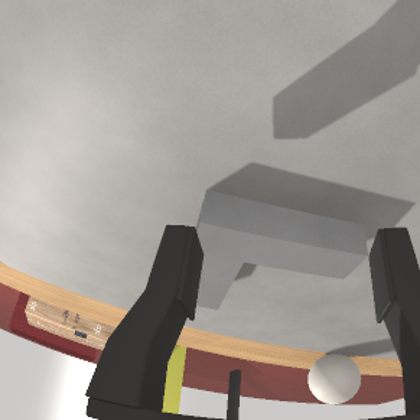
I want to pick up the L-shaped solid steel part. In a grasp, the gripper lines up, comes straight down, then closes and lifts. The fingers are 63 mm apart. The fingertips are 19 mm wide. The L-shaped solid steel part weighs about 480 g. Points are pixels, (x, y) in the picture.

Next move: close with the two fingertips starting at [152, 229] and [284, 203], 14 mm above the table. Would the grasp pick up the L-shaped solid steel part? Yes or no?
No
